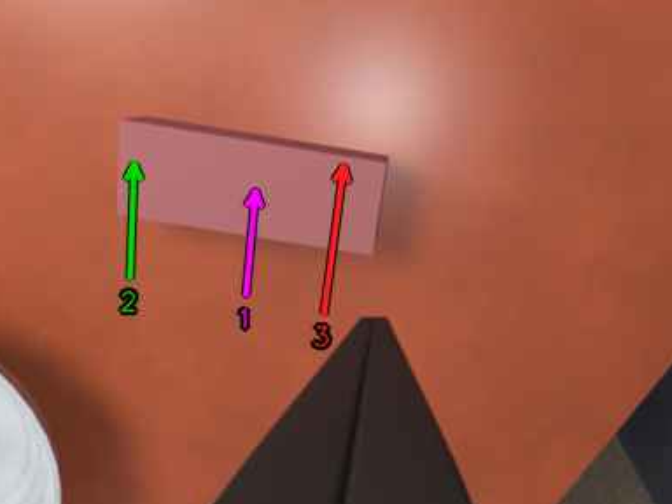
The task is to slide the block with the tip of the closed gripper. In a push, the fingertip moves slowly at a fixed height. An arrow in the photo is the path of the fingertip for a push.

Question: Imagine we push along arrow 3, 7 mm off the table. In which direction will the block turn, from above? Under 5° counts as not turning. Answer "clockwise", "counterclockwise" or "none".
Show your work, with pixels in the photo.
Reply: The push goes from [324, 313] to [343, 166].
In the photo, it goes mostly up.
The center of mass is at [257, 184].
The push's line passes right of the center of mass.
Pushing up, right of the center of mass, turns it counterclockwise.
Answer: counterclockwise
